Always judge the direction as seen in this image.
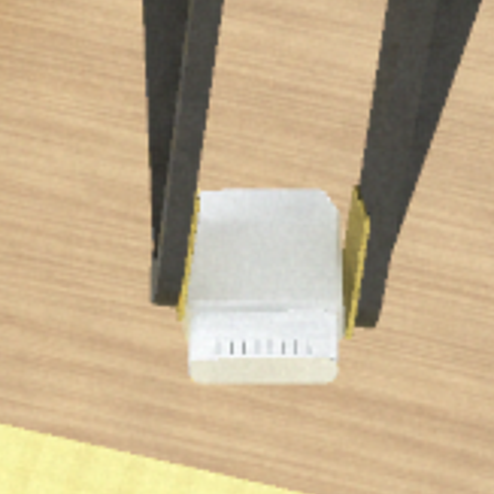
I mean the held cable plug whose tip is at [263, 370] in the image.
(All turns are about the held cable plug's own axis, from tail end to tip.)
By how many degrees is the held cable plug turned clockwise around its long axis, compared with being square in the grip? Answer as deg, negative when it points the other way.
-9.9
